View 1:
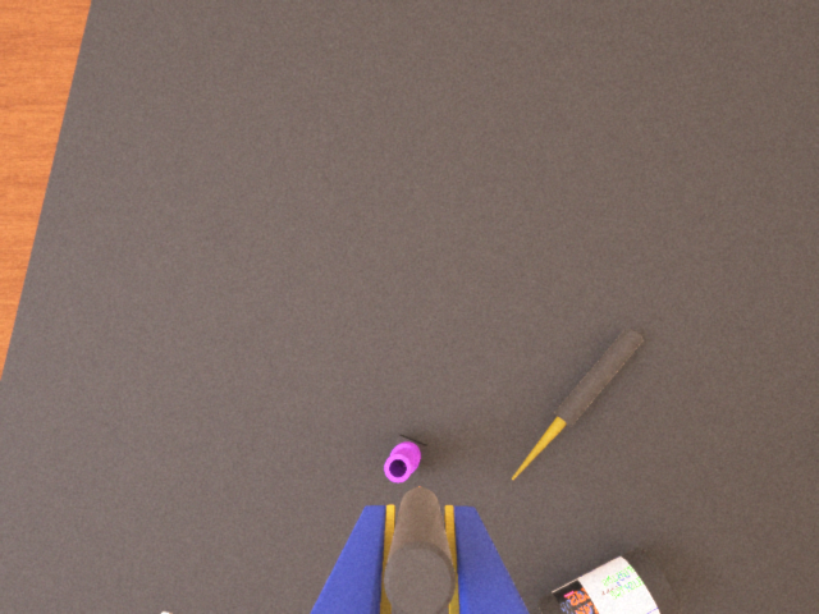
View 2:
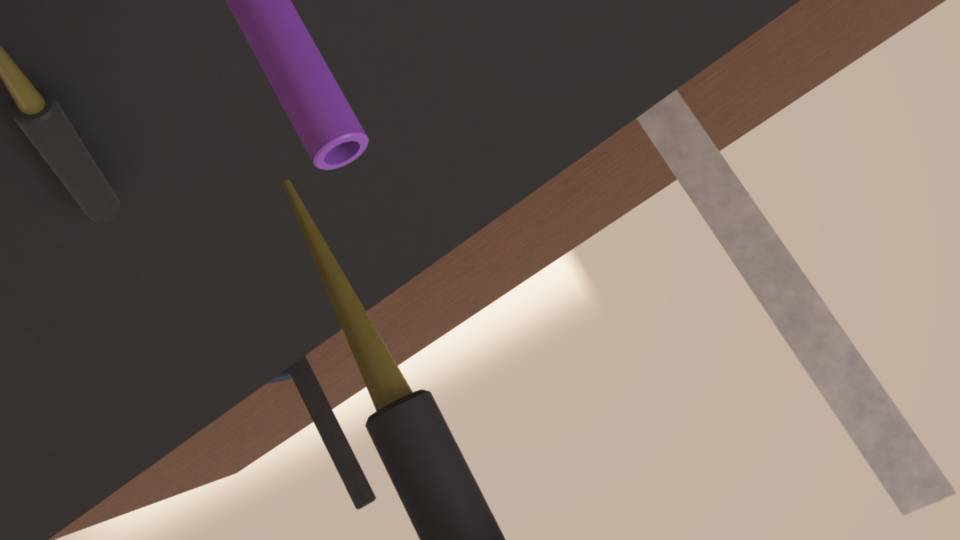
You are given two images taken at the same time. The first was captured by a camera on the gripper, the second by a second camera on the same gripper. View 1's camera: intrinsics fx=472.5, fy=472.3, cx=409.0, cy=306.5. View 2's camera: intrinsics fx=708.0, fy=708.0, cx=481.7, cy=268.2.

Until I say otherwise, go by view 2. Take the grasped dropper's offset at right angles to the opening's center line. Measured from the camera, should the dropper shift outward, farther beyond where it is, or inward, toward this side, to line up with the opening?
Outward
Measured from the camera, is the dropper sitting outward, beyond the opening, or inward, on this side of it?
Inward
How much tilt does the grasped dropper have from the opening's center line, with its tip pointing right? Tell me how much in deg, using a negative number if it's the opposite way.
1
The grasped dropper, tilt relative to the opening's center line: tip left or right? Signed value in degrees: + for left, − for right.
-1
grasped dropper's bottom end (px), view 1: (419, 487)
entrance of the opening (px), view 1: (397, 468)
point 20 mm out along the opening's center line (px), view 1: (394, 473)
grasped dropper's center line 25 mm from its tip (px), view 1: (419, 496)
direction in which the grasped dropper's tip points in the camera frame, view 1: [0.02, 0.23, 0.97]
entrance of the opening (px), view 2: (342, 153)
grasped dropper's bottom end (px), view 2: (286, 181)
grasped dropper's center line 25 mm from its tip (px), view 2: (341, 293)
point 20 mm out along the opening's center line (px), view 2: (388, 237)
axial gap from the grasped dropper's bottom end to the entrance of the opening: 1 mm
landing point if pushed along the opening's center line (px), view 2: (283, 177)
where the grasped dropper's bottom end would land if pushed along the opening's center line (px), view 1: (419, 487)
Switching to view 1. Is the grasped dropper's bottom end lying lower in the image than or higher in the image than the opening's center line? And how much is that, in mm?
8 mm lower
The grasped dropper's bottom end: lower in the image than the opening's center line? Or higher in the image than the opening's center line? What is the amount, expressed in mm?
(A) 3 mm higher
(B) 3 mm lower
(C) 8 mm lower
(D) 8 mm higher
C
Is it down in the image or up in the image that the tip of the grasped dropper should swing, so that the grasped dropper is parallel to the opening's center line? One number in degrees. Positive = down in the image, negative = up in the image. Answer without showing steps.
0
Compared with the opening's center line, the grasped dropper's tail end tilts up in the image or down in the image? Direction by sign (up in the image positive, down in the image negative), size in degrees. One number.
0
